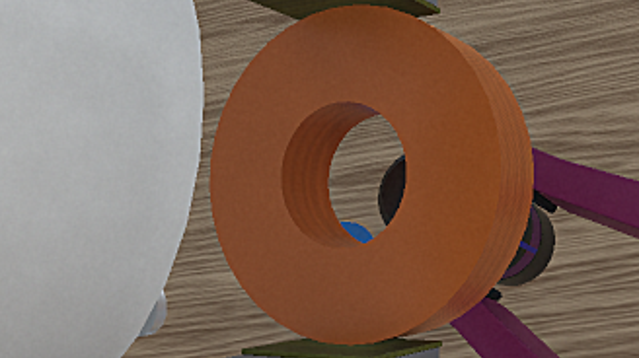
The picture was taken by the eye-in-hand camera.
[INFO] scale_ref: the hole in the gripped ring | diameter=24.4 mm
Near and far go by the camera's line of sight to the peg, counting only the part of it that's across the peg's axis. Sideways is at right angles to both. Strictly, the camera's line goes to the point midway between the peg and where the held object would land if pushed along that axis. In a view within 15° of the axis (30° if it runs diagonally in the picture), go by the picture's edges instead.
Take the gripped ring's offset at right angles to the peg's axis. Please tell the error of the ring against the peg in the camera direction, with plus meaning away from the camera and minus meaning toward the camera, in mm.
+1.9 mm

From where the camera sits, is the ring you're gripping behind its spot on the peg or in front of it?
Behind

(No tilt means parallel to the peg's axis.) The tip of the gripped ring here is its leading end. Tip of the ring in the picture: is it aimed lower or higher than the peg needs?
higher

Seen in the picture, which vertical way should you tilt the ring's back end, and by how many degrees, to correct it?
Up, 9°

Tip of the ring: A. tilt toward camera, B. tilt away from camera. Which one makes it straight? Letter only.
A

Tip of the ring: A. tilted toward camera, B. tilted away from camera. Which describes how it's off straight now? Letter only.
B

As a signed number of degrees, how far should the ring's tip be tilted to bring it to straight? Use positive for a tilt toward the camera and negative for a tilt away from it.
+5°
